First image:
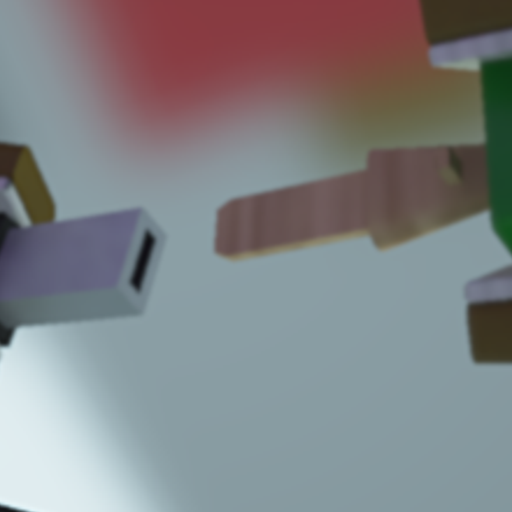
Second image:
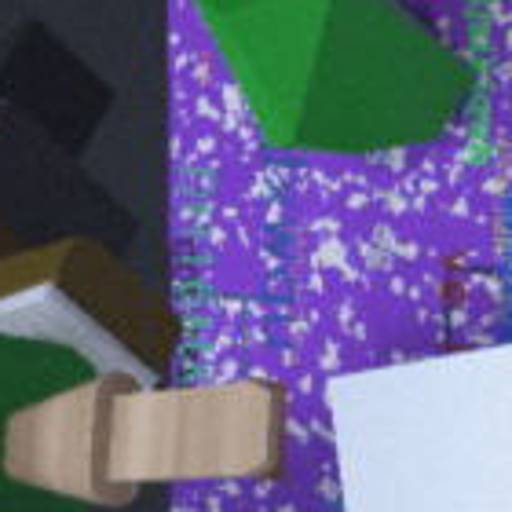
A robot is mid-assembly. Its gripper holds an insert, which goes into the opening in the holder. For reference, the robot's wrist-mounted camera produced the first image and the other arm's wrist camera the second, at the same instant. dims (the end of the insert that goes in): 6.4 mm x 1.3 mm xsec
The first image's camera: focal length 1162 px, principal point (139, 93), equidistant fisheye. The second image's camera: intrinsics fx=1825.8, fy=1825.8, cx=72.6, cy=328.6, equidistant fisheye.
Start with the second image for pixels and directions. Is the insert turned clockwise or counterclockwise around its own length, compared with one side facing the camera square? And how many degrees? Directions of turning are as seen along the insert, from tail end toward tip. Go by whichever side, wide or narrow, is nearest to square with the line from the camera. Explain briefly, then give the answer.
Across its tip, its midline runs from (271, 462) to (275, 392)
Square to the camera, that would run from (275, 462) to (270, 392)
So it's rolled about 10° counterclockwise
Answer: counterclockwise, 10 degrees

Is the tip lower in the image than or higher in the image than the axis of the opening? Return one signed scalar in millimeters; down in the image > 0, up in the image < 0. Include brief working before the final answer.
Tip at (273, 427), opening at (366, 453)
Gap along the axis ≈ 8.0 mm
Pushed straight in, it lands at (355, 414)
Its miss has a component of 40.7 px up in the image
Scale that way ≈ 15.58 px/mm
Offset = 40.7 / 15.58 = 2.6 mm
Answer: -2.6

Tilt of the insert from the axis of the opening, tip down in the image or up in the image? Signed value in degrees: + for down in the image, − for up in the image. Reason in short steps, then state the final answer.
Tip at (273, 427)
30 mm back along its center line: (22, 446)
If it were straight, that would be at (26, 466)
The difference has a component of 20.5 px up in the image
At about 12.42 px/mm, that's 20.5 / 12.42 = 1.7 mm
Its tail end leans asin(1.7 / 30) = 3° that way, so its tip points down in the image
Answer: +3

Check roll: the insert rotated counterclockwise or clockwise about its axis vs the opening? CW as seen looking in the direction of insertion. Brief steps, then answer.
Across its tip, its midline runs from (271, 462) to (275, 392)
Matched to the opening, that would run from (276, 462) to (270, 392)
So it's rolled about 12° counterclockwise
Answer: counterclockwise

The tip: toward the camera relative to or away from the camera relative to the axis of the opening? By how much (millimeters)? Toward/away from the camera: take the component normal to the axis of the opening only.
toward, 0.5 mm
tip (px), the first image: (217, 233)
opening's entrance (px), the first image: (143, 260)
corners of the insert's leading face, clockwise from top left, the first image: (216, 210), (221, 214), (218, 256), (213, 252)
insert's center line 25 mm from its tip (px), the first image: (453, 183)
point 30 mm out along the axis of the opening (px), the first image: (416, 219)
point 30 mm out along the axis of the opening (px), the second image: (93, 490)
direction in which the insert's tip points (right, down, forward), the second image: [0.59, -0.09, -0.81]
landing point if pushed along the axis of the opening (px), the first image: (151, 243)
